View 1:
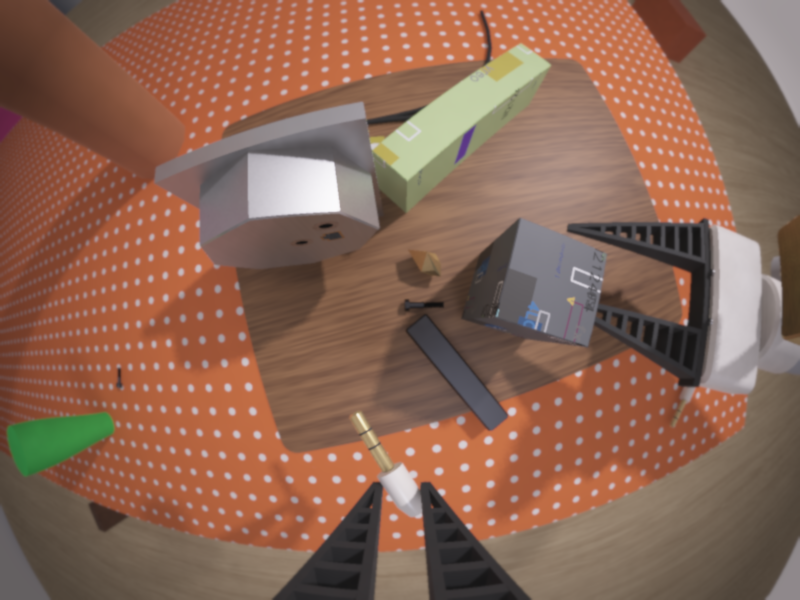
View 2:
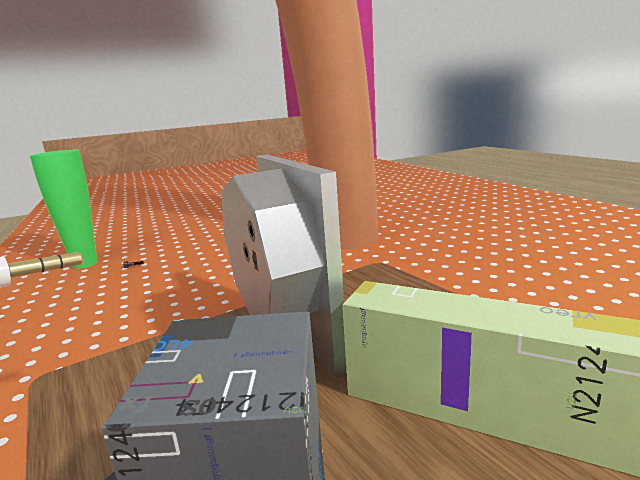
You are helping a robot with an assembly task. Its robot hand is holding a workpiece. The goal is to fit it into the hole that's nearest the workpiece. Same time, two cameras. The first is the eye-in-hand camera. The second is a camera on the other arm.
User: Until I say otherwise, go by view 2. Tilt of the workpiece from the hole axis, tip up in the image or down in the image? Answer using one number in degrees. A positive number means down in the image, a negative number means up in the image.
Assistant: 1
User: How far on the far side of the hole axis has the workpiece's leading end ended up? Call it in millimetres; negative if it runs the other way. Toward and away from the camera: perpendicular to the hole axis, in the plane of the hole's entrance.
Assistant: -1.3
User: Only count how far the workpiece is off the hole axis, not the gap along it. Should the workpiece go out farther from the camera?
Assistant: Yes
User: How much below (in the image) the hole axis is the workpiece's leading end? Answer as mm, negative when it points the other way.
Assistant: -4.1
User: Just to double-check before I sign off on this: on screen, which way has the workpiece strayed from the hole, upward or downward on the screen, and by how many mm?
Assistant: Upward, 4.1 mm
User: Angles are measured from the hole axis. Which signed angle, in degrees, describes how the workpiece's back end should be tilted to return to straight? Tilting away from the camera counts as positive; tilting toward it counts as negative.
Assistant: +22°
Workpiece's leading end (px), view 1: (354, 412)
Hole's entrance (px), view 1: (325, 225)
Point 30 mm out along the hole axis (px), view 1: (334, 289)
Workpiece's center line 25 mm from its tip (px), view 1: (383, 460)
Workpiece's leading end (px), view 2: (81, 258)
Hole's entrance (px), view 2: (251, 231)
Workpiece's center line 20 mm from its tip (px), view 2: (33, 266)
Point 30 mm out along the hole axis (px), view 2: (197, 242)
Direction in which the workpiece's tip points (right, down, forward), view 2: [0.67, -0.16, 0.72]
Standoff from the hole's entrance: 84.7 mm
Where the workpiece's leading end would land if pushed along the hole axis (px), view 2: (250, 223)
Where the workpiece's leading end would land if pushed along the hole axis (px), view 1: (323, 223)
